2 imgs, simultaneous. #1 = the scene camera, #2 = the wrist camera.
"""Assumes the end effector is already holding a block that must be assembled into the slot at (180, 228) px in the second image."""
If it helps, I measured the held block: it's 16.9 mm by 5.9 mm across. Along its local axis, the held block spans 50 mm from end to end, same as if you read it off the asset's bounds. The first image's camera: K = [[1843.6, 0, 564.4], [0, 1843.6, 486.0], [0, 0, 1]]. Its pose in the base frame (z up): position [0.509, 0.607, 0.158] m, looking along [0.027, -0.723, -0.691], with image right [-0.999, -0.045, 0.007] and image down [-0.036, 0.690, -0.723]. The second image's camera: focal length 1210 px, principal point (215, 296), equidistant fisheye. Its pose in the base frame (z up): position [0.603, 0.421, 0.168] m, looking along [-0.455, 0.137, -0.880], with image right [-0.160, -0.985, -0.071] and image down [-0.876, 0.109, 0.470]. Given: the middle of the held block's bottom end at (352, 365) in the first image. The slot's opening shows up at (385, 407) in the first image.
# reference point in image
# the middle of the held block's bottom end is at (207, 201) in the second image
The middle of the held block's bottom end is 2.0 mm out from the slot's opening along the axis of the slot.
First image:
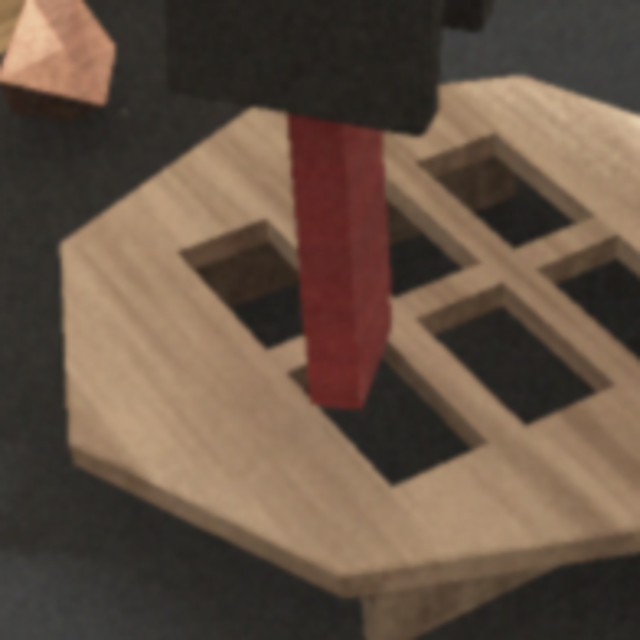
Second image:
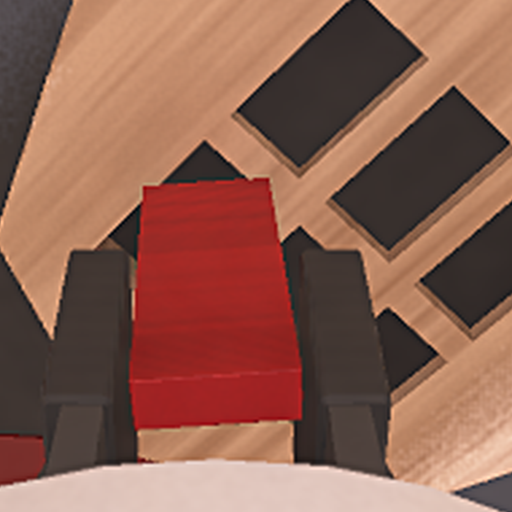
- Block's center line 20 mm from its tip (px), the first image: (342, 215)
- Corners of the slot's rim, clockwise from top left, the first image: (285, 372), (380, 333), (489, 443), (391, 488)
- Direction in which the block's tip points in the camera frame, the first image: [-0.02, 0.79, 0.62]
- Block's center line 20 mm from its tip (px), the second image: (210, 267)
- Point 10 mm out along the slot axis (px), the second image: (172, 260)
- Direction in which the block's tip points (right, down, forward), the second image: [-0.02, -0.46, 0.89]
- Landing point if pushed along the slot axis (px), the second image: (208, 195)
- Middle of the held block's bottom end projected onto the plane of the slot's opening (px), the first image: (353, 379)
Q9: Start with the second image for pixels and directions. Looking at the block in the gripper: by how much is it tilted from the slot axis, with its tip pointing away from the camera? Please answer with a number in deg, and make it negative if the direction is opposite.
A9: +2
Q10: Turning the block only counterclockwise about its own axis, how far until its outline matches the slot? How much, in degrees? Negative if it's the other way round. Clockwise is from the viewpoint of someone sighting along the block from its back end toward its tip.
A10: +43
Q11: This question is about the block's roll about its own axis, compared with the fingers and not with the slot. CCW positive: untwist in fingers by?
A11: -4°
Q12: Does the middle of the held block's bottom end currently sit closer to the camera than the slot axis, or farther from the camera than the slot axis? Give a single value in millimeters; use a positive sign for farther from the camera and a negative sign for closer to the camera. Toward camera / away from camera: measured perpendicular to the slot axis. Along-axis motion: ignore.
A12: -5.8
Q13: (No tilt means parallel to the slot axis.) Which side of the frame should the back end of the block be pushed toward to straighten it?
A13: Left
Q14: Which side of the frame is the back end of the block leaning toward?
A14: Right
